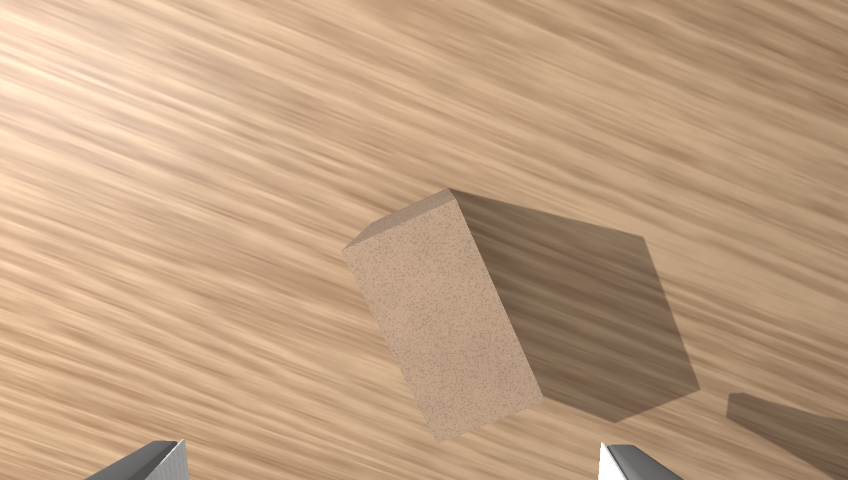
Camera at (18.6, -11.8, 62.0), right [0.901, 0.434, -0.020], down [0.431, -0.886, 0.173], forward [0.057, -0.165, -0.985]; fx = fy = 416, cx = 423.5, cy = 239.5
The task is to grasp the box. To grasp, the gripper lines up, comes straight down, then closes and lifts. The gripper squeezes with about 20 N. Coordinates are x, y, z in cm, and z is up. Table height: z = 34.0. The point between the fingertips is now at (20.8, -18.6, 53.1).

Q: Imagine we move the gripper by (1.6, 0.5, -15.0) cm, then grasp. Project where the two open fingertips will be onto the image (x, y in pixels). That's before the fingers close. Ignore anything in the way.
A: (360, 292) and (526, 292)

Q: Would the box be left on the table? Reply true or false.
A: false

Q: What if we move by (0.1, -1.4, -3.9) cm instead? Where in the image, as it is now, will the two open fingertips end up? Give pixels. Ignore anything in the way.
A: (241, 419) and (533, 421)

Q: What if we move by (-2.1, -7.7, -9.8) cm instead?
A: (210, 433) and (407, 434)
